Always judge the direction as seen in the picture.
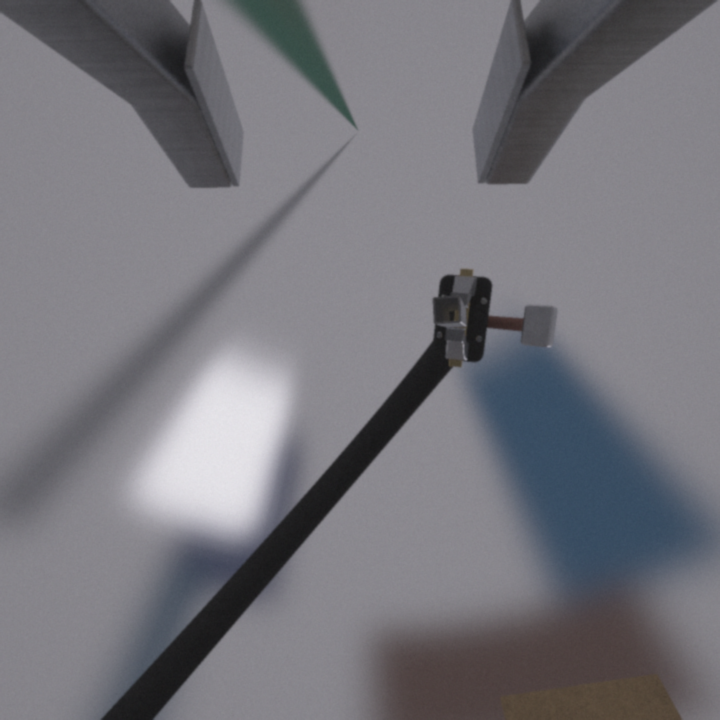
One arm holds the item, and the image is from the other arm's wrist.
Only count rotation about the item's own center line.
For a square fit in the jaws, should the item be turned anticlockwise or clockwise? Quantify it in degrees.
9° clockwise
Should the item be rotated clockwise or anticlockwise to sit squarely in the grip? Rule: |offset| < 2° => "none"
clockwise
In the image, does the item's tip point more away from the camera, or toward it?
toward
